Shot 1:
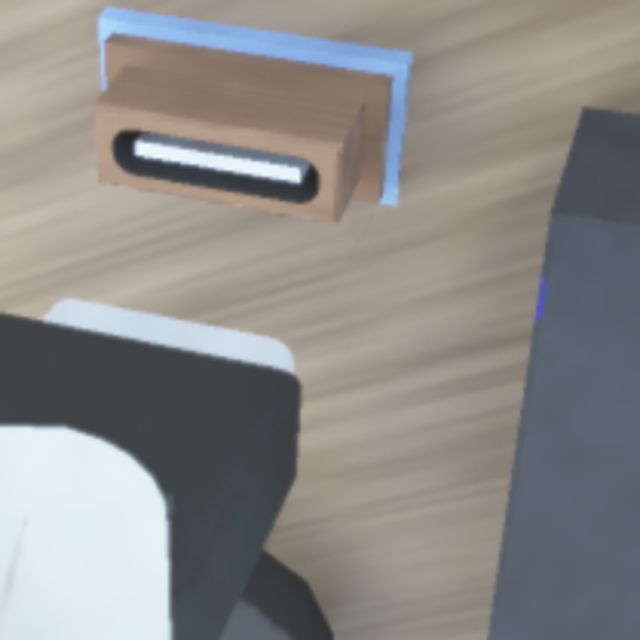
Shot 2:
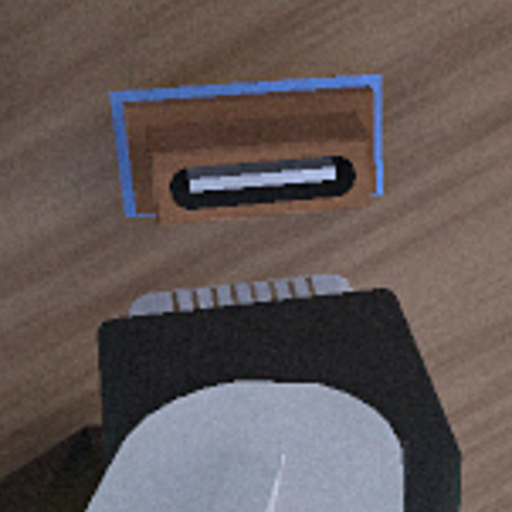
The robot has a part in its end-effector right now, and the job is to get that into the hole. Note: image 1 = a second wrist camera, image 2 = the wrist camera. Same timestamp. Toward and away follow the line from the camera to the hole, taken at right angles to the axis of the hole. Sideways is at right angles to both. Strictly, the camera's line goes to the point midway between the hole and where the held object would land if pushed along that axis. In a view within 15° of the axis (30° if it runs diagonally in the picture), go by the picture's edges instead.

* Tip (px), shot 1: [171, 342]
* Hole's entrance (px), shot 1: [214, 166]
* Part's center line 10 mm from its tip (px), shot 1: [121, 417]
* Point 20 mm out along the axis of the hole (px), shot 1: [133, 291]
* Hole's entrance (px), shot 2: [264, 182]
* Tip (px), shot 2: [242, 304]
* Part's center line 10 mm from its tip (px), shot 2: [258, 370]
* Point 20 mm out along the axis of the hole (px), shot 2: [291, 270]
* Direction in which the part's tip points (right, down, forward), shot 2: [-0.29, -0.54, 0.79]
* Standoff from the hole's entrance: 25.3 mm
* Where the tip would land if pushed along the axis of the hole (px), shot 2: [215, 187]
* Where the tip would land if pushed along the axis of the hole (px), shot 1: [269, 175]
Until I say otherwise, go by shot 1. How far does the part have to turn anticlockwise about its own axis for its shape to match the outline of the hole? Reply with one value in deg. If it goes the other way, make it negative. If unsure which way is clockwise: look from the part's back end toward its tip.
0
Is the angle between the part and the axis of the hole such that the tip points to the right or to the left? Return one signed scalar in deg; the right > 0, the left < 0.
+2
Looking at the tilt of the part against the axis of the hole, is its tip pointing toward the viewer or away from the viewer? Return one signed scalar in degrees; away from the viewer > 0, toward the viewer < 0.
+3
